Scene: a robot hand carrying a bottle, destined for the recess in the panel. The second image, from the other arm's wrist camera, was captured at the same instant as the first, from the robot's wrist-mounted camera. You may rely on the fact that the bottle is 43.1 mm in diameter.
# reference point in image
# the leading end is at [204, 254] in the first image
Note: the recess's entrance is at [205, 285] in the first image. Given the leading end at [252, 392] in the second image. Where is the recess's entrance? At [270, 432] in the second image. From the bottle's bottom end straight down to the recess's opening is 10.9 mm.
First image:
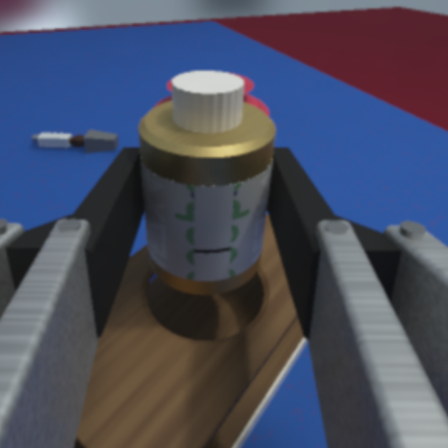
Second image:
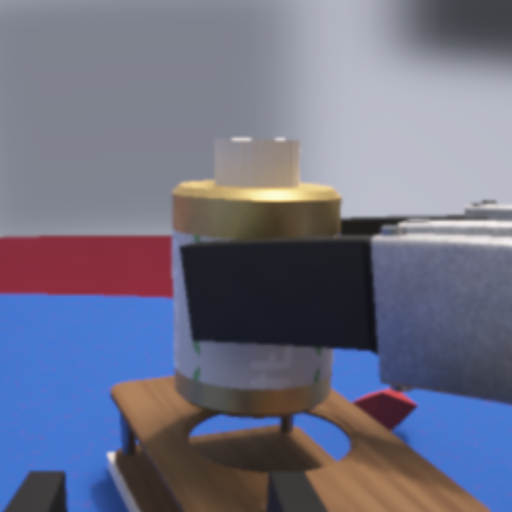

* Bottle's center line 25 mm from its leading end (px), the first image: [205, 201]
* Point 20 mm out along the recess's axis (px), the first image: [205, 246]
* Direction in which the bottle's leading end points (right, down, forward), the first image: [-0.02, 0.87, 0.49]
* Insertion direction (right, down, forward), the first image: [0.00, 0.87, 0.49]
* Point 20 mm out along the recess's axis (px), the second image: [272, 364]
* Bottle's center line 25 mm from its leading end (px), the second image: [254, 304]
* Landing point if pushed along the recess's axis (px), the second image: [251, 428]
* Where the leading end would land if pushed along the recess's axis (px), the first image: [204, 274]
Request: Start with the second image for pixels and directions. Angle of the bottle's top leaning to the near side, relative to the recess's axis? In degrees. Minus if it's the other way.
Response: -1
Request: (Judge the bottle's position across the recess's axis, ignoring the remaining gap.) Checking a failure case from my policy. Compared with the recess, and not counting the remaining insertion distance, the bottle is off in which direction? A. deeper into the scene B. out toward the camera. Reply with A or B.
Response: A
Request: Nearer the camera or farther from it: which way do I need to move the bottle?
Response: Nearer the camera.
